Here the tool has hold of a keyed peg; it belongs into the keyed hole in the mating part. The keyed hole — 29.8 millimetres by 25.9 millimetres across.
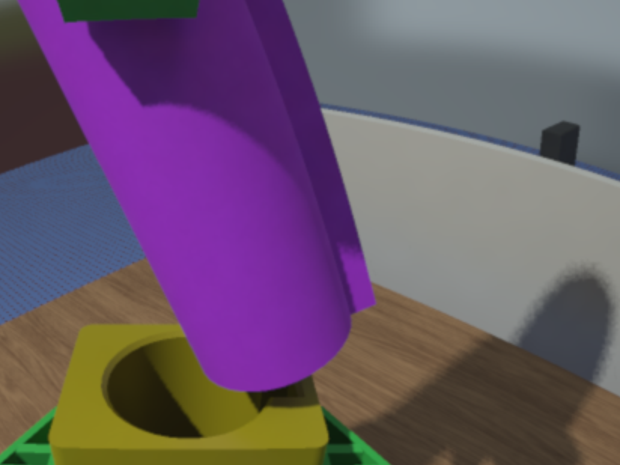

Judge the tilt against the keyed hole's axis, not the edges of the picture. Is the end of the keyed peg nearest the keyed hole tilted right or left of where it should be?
right
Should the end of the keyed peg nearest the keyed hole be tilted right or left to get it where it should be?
left
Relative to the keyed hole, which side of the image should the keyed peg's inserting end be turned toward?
Left
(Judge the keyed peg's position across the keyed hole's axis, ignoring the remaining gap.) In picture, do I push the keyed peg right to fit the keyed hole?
No
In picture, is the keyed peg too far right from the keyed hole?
Yes
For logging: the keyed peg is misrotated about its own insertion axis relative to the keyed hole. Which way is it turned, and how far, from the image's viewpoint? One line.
counterclockwise 9.0 degrees
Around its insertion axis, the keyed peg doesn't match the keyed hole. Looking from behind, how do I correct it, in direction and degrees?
Clockwise by 9.0°
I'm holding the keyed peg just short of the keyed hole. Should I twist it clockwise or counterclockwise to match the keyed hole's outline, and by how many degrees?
Clockwise, 9.0 degrees.
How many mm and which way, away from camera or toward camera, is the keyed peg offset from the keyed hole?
2.1 mm away from the camera.
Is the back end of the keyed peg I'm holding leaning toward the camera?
Yes.
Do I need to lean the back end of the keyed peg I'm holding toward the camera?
No.
